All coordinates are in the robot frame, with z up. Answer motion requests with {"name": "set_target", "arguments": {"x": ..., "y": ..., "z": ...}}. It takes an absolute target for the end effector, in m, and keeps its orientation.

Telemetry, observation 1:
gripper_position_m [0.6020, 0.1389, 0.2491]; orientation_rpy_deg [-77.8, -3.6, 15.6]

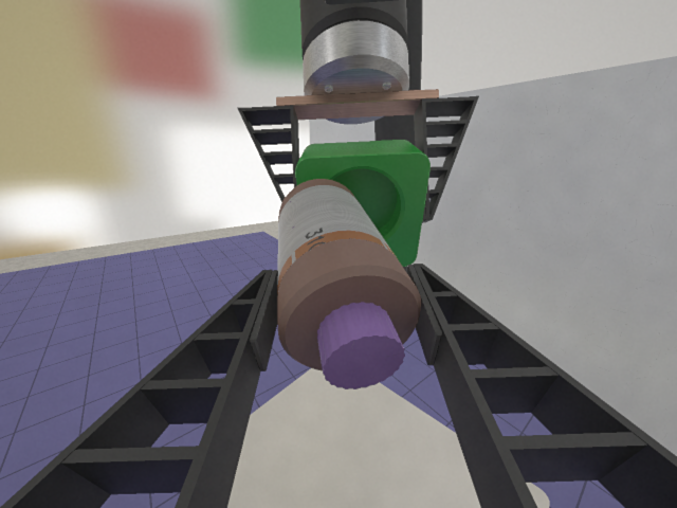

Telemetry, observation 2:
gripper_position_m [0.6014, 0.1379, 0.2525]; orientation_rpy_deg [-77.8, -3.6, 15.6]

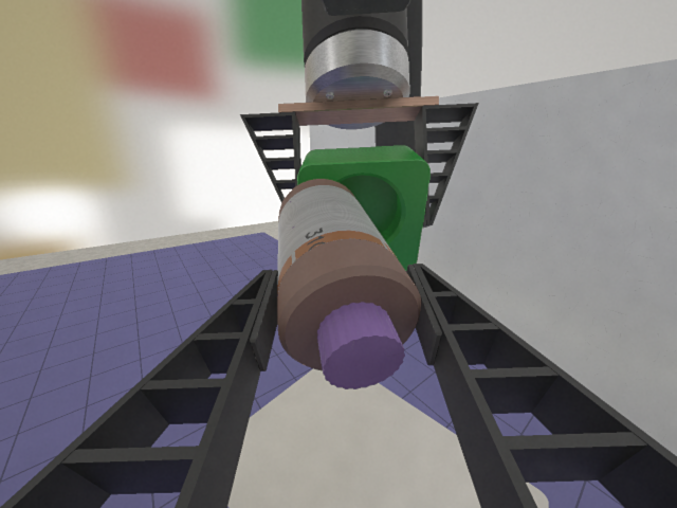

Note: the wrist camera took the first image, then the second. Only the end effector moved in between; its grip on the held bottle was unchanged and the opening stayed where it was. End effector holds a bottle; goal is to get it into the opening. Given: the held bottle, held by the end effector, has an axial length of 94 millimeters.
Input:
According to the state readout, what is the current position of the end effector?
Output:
[0.6014, 0.1379, 0.2525]
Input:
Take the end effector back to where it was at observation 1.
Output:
{"name": "set_target", "arguments": {"x": 0.6020, "y": 0.1389, "z": 0.2491}}
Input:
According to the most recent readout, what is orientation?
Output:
[-77.8, -3.6, 15.6]
